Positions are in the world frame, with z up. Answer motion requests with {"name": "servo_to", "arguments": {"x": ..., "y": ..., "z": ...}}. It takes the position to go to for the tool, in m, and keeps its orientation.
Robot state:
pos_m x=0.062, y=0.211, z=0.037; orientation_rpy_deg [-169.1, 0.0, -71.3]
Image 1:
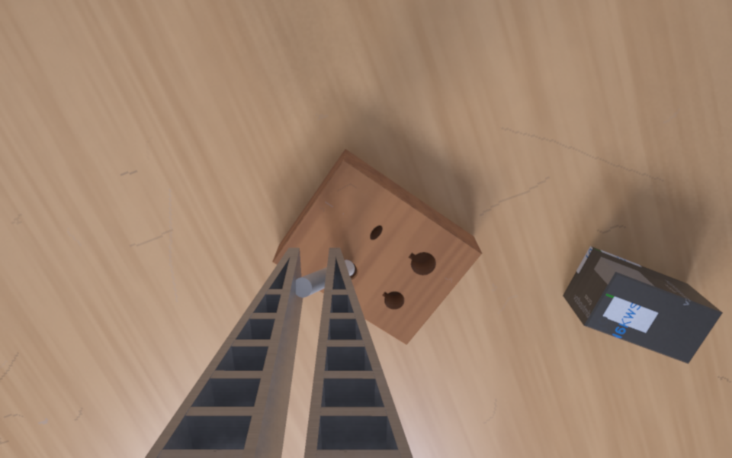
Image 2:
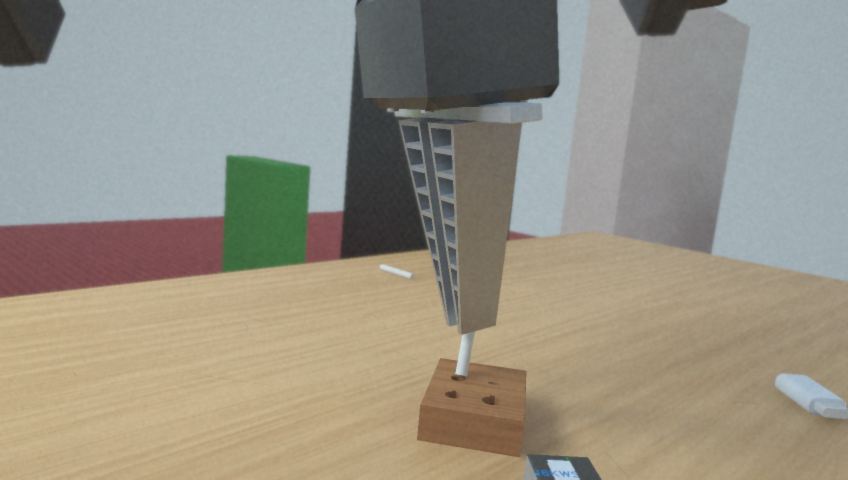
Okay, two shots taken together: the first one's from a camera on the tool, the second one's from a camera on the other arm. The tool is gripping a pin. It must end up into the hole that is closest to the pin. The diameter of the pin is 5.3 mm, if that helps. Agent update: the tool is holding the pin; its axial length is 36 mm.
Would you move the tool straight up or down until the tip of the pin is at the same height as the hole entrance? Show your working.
Now at x=0.062, y=0.211, z=0.037
Move by x=0.000, y=0.000, z=-0.001
x: 0.062 + 0.000 = 0.062
y: 0.211 + 0.000 = 0.211
z: 0.037 - 0.001 = 0.036
=> {"name": "servo_to", "arguments": {"x": 0.062, "y": 0.211, "z": 0.036}}
